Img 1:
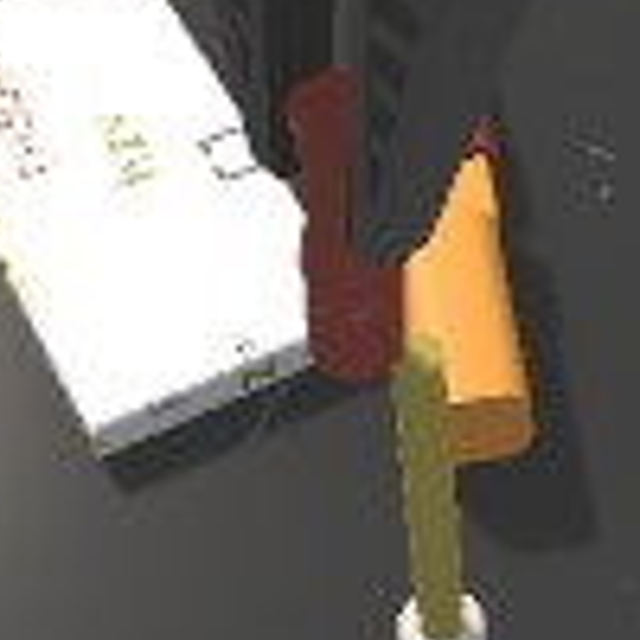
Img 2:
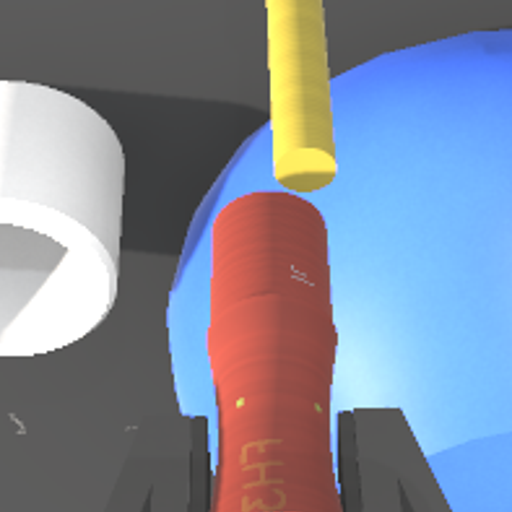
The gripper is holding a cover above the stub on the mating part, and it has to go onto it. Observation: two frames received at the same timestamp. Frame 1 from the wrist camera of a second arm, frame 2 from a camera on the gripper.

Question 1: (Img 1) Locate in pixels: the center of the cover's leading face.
[357, 343]
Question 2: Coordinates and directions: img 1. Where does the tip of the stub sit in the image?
[417, 352]
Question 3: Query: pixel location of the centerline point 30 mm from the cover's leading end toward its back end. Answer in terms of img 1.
[346, 130]
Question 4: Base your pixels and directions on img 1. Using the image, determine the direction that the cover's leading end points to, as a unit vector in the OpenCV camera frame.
[-0.01, 0.67, 0.74]
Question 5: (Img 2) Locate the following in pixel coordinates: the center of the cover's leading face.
[269, 230]
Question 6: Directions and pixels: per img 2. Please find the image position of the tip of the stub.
[305, 170]
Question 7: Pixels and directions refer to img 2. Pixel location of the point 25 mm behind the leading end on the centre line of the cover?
[274, 463]
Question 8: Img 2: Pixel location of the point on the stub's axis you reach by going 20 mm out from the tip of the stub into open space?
[317, 353]
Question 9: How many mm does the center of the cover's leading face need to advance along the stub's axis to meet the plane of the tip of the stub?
2 mm
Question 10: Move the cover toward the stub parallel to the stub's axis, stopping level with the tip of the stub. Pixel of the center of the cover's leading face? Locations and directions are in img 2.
[268, 210]
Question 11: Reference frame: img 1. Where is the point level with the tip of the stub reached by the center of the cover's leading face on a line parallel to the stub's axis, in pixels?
[359, 358]
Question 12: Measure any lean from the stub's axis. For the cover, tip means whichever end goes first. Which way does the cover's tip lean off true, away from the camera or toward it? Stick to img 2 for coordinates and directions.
Away
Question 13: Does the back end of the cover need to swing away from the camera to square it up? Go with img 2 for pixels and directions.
Yes
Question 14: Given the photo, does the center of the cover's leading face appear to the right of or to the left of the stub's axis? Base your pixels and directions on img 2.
left
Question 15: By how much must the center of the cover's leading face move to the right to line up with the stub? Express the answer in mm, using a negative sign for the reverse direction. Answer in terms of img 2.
3
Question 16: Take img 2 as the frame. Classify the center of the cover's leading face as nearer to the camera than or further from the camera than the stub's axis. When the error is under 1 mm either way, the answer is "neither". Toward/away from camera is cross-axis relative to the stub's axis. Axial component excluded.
further
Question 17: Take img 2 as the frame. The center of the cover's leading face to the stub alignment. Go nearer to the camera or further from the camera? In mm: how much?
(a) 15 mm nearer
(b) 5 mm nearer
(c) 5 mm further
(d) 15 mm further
b
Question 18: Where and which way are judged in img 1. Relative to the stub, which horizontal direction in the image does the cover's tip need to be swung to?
Right
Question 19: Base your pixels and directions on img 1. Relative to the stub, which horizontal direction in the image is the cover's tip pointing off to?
Left
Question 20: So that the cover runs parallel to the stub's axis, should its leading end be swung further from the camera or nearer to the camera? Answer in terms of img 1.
further
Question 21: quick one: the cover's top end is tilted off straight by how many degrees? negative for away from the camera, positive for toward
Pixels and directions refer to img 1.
-2°
